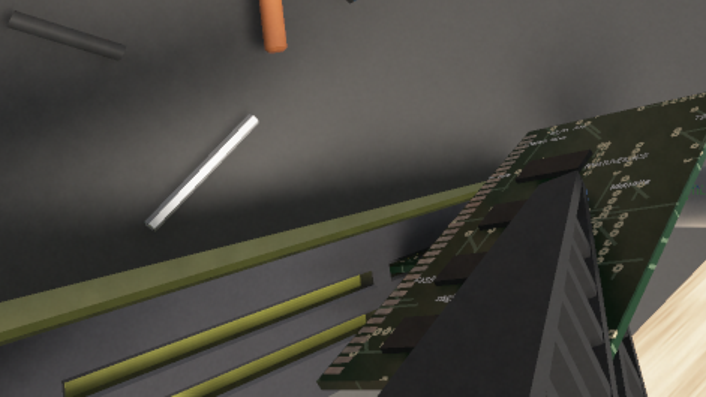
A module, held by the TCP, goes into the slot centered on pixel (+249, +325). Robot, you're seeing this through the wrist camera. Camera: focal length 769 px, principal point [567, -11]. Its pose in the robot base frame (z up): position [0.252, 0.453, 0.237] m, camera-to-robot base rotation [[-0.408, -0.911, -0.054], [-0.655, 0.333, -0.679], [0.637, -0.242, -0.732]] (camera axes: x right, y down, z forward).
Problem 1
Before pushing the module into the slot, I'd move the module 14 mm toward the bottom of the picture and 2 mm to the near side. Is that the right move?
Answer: Not yet. Twist the module 25° clockwise, as seen from its rear end. Then make that move, and slide it straight in.
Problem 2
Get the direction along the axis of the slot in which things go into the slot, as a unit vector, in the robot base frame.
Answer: [0.08, 0.26, -0.96]
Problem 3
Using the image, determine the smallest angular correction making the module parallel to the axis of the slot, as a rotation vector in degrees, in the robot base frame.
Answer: [0, -2, 0]
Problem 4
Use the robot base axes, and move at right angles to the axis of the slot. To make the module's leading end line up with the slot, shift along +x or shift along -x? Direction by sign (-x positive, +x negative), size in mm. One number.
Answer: 11
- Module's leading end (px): [445, 234]
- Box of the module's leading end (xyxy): [321, 135, 528, 382]
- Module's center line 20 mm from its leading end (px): [531, 222]
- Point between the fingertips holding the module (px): [570, 203]
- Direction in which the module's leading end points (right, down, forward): [-0.81, 0.27, 0.52]
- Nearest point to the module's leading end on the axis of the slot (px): [438, 320]
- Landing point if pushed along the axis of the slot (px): [261, 253]
